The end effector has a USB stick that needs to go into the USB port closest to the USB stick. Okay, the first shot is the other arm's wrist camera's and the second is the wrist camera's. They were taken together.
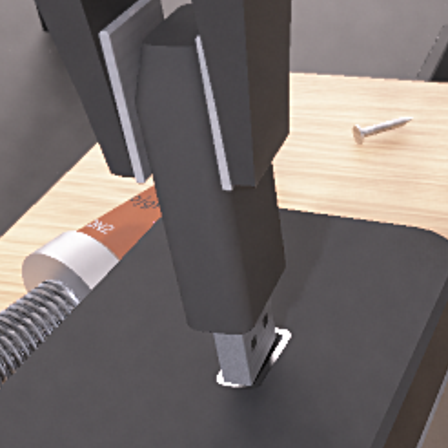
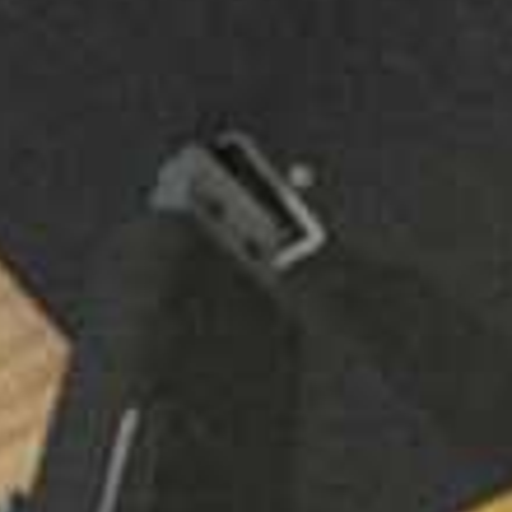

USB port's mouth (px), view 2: (251, 200)
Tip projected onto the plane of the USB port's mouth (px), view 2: (224, 183)
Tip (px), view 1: (250, 359)
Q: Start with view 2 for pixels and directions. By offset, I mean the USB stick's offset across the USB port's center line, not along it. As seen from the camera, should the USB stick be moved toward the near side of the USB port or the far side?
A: far
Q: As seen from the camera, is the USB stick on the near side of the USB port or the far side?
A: near
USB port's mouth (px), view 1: (254, 356)
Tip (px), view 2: (222, 197)
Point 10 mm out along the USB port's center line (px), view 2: (239, 279)
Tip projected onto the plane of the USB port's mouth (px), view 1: (252, 369)
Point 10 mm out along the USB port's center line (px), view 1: (245, 304)
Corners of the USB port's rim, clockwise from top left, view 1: (255, 329), (285, 334), (253, 385), (222, 379)
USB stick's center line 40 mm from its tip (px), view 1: (204, 107)
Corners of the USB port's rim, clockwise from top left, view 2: (188, 165), (235, 139), (313, 236), (267, 260)
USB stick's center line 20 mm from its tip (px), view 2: (190, 370)
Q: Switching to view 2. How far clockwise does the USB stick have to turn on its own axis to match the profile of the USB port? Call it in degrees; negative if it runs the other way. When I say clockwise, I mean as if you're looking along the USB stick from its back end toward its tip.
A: +5
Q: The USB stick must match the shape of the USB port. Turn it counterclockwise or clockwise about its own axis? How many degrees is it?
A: Clockwise, 5°
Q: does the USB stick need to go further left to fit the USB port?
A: no
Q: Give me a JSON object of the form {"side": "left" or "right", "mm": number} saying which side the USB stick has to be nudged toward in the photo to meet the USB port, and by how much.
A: {"side": "right", "mm": 2.7}
